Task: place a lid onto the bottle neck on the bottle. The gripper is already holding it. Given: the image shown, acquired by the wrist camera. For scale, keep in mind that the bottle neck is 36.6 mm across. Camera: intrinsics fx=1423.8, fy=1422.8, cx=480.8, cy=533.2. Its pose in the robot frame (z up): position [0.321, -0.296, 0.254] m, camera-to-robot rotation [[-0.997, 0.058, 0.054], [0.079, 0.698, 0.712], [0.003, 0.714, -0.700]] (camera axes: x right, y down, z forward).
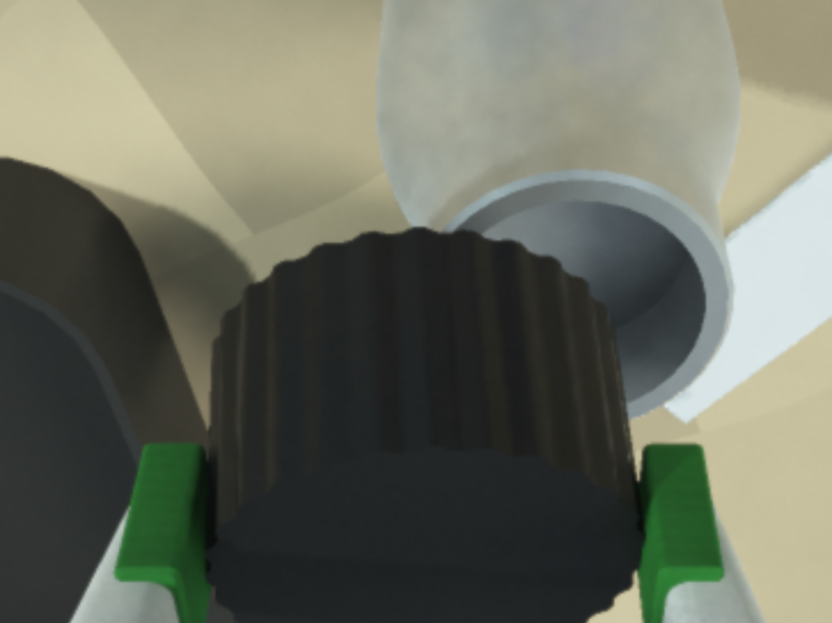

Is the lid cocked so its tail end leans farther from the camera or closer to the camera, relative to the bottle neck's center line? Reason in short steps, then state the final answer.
Leading end at (415, 367)
20 mm back along its center line: (425, 531)
If it were straight, that would be at (409, 500)
The difference has a component of 35.1 px farther from the camera
At about 7.39 px/mm, that's 35.1 / 7.39 = 4.7 mm
Its tail end leans asin(4.7 / 20) = 14° that way, so its leading end points closer to the camera
So: farther
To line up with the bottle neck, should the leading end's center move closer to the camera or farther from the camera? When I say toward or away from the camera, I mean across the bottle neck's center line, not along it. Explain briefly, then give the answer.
Leading end at (415, 367), bottle neck at (573, 314)
Gap along the axis ≈ 14.1 mm
Pushed straight on, it lands at (419, 287)
Its miss has a component of 30.6 px closer to the camera
Scale that way ≈ 7.25 px/mm
Offset = 30.6 / 7.25 = 4.2 mm
So: farther
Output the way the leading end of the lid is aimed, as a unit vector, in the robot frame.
[0.05, -0.24, -0.97]
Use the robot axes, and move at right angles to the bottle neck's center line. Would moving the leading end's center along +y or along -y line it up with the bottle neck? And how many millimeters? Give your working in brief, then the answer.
Move right ≈ 17.2 mm, along [-1.00, 0.06, 0.00]
Move farther from the camera ≈ 4.2 mm, along [0.06, 1.00, 0.00]
y: 17.2 × 0.06 + 4.2 × 1.0 = 5.2 mm
So: +y, 5.2 mm
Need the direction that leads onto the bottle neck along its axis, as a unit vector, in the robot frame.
[0.00, 0.00, -1.00]
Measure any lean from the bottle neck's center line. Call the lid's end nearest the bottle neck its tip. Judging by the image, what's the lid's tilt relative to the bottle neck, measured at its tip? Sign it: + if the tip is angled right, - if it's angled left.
-4°
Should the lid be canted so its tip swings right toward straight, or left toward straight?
Right
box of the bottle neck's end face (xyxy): [418, 179, 727, 430]
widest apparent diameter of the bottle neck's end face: 310 px
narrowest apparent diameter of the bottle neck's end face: 248 px
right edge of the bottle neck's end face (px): (727, 311)
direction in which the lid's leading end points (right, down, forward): [-0.07, -0.86, 0.51]
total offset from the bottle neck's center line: 17.8 mm
